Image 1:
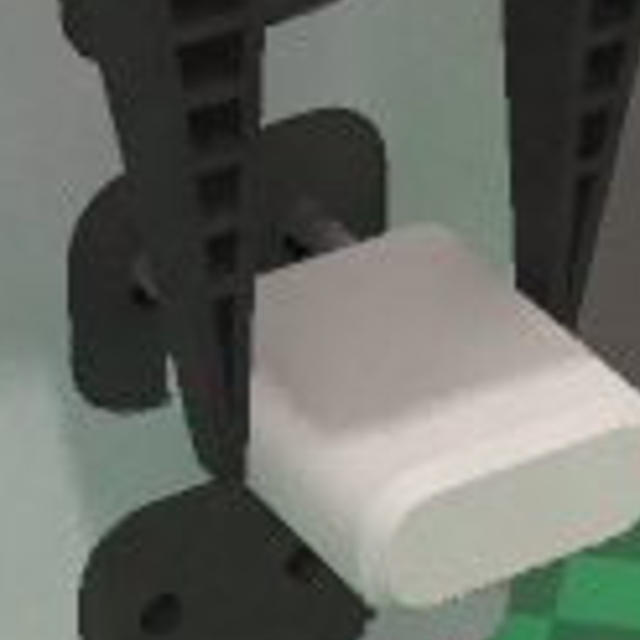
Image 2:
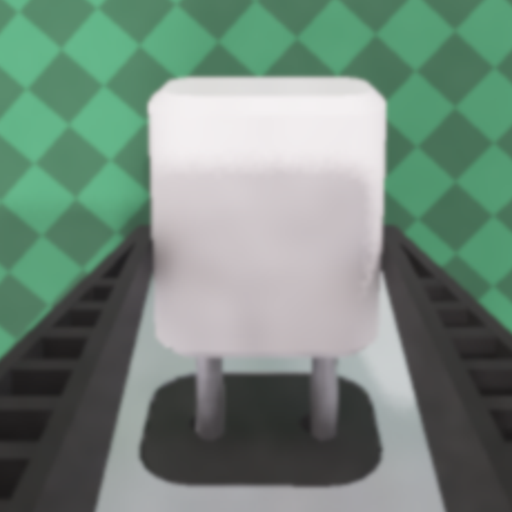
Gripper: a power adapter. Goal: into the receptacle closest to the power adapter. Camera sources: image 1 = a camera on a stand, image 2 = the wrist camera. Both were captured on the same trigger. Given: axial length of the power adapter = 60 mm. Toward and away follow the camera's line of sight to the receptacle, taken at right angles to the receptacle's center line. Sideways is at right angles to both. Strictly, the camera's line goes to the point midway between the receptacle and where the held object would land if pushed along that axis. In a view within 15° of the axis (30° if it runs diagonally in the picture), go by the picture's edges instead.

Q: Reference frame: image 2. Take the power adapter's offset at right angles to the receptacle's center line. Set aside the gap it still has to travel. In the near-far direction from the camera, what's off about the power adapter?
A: It's too near the camera.
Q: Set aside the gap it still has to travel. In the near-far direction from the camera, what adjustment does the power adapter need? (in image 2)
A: Move it farther from the camera.
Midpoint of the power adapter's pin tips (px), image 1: (222, 239)
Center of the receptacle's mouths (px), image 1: (230, 261)
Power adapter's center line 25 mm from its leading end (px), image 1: (342, 348)
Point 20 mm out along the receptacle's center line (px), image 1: (325, 348)
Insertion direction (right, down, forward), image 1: [-0.51, -0.40, 0.76]
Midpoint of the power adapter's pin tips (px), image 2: (267, 434)
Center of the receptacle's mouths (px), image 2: (260, 423)
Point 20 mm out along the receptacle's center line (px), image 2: (260, 315)
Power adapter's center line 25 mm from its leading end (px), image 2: (267, 296)
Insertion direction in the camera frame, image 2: [0.00, 0.98, 0.19]
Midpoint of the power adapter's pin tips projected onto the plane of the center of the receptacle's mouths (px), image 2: (267, 435)
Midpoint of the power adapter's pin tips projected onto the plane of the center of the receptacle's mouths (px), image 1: (221, 238)
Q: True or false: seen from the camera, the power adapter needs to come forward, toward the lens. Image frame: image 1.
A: False
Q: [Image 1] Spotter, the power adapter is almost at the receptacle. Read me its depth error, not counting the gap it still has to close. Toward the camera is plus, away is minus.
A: +3.3 mm
